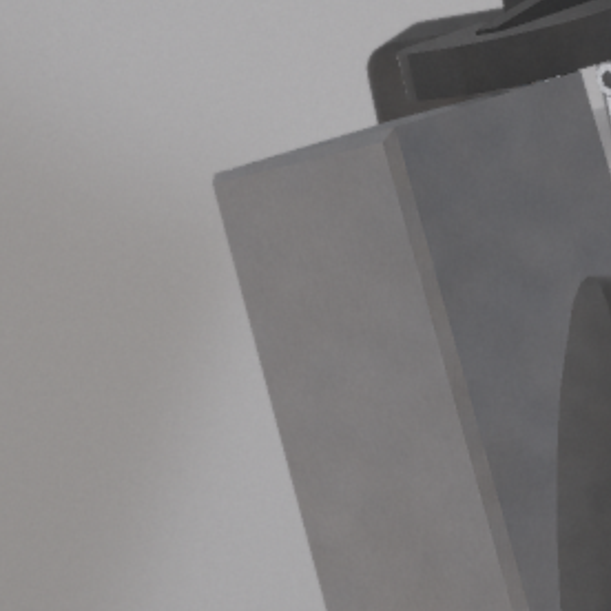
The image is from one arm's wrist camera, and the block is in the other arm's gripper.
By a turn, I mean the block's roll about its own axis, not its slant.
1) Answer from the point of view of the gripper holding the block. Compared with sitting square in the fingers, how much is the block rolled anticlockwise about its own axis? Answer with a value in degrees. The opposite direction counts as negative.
-6
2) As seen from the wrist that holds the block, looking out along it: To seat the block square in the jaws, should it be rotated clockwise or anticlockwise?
Anticlockwise
